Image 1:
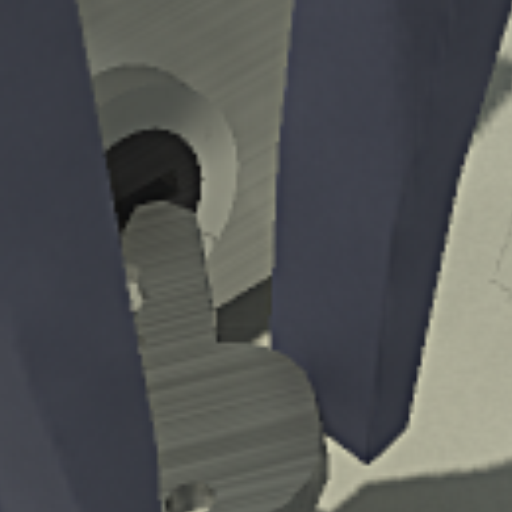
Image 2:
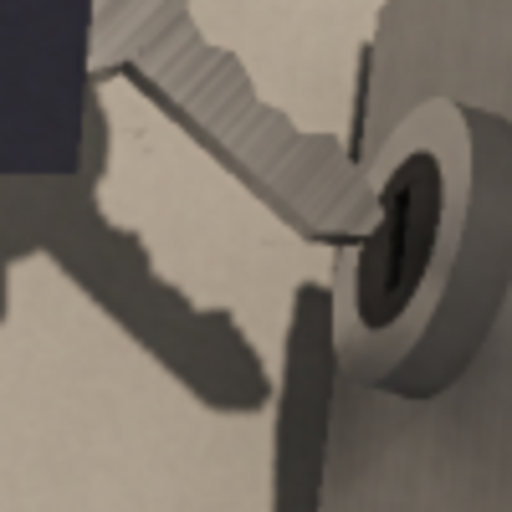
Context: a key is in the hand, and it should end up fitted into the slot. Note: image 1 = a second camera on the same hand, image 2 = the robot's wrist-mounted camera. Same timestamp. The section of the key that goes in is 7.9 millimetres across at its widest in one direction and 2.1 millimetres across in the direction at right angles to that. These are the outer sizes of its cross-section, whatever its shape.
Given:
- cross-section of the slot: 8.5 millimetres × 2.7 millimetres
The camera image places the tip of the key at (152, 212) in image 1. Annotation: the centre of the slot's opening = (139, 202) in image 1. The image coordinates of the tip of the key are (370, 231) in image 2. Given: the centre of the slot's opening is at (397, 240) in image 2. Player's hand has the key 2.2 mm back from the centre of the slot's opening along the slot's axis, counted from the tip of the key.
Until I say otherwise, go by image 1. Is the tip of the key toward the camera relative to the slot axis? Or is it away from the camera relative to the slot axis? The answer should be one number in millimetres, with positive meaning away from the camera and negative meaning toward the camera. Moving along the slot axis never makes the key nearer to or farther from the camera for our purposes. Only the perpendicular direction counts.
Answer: 0
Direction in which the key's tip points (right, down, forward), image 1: [-0.11, -0.77, 0.63]
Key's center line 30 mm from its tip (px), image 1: (183, 435)
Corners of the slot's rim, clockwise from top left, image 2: (395, 196), (411, 182), (400, 286), (384, 298)
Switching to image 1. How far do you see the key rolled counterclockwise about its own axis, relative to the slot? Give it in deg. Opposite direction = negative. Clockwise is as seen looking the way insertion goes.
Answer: 3.1
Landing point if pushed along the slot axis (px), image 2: (397, 239)
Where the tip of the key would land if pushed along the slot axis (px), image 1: (138, 202)
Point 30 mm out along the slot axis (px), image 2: (19, 125)
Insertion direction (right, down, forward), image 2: [0.94, 0.28, 0.20]
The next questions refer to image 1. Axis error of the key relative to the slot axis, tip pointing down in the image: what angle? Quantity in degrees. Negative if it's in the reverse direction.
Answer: -25.4
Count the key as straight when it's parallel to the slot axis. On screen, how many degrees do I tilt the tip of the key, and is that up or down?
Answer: 25.4°, down
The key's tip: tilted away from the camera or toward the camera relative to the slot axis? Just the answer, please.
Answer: Away
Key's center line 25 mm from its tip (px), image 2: (121, 5)
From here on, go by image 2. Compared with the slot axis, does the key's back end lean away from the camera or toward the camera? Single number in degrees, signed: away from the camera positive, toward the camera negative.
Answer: 15.9
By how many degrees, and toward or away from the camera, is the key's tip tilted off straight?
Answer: 15.9 degrees, toward the camera.
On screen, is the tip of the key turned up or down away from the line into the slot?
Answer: down
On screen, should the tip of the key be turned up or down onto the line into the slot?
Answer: up
